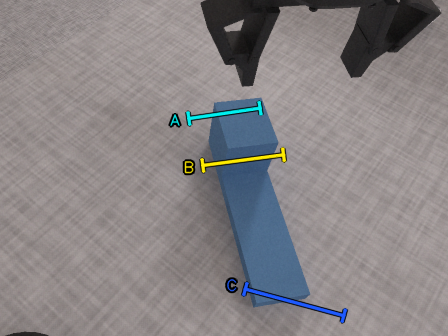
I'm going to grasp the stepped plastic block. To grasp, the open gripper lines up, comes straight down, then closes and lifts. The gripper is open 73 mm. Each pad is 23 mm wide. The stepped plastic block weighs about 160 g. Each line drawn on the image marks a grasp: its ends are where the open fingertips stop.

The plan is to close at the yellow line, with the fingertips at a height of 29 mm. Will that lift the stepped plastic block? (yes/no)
yes
